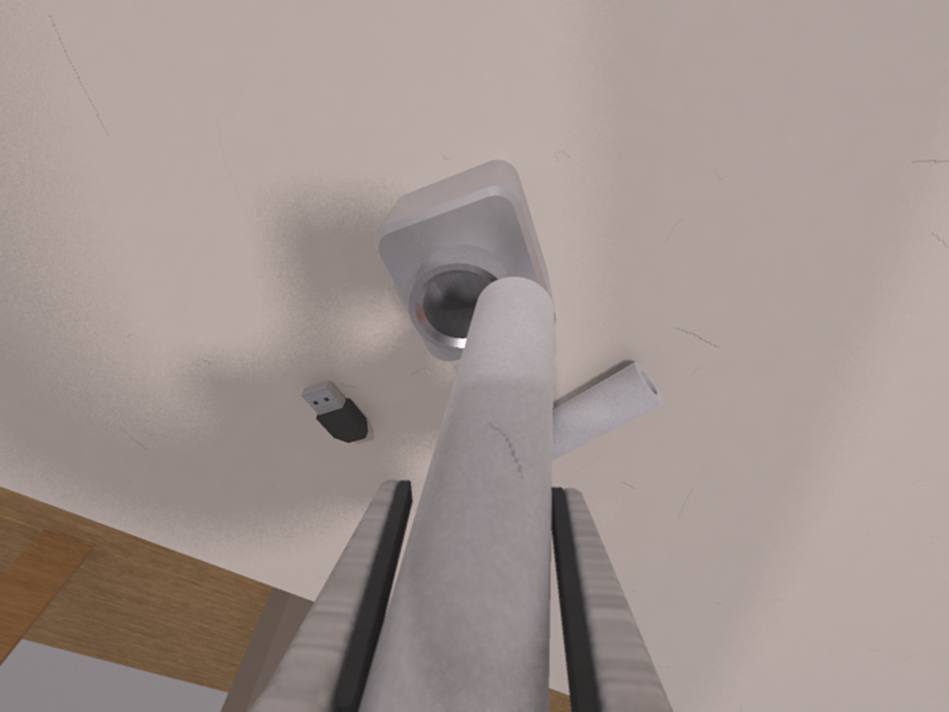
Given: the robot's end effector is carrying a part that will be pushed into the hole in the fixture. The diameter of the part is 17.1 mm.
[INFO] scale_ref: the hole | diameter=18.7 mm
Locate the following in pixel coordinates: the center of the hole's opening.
(460, 311)
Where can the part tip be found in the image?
(514, 312)
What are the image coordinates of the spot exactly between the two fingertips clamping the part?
(480, 492)
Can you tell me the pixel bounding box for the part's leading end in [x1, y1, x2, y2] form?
[476, 277, 553, 343]
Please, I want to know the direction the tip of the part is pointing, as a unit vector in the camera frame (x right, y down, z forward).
[0.15, -0.61, 0.78]
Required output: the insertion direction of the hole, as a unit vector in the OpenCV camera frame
[0.06, -0.61, 0.79]
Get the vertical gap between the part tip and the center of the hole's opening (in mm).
7.3 mm
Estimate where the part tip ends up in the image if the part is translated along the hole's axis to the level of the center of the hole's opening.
(514, 295)
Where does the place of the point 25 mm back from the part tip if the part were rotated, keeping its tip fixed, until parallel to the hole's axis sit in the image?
(516, 388)
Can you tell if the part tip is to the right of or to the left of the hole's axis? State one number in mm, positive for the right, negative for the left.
12.5
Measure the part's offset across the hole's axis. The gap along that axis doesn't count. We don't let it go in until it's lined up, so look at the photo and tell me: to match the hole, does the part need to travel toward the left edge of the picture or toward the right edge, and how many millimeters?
Toward the left edge, 12.5 mm
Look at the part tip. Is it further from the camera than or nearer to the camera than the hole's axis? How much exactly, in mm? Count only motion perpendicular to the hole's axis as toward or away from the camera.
nearer, 5.4 mm
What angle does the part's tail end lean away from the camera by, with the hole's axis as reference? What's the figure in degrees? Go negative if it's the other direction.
1
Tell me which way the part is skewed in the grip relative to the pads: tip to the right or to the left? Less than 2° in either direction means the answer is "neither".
right
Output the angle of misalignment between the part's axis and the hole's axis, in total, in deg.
5°
